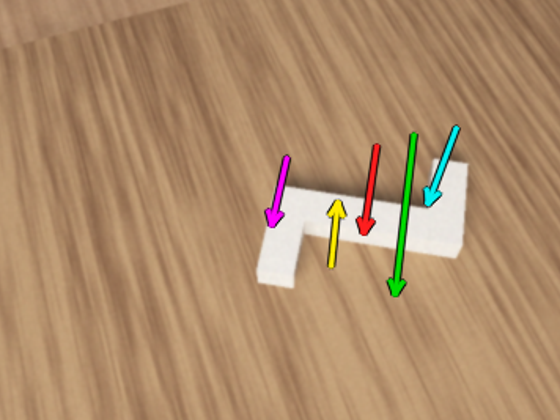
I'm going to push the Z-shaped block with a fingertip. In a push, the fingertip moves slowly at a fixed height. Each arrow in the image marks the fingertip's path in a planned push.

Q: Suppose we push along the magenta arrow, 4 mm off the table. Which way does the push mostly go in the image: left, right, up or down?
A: down

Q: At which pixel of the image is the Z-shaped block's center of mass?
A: (365, 221)

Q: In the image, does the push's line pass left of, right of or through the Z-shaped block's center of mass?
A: Left of it

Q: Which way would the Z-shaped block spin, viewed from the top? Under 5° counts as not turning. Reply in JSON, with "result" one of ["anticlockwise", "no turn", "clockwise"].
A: {"result": "anticlockwise"}
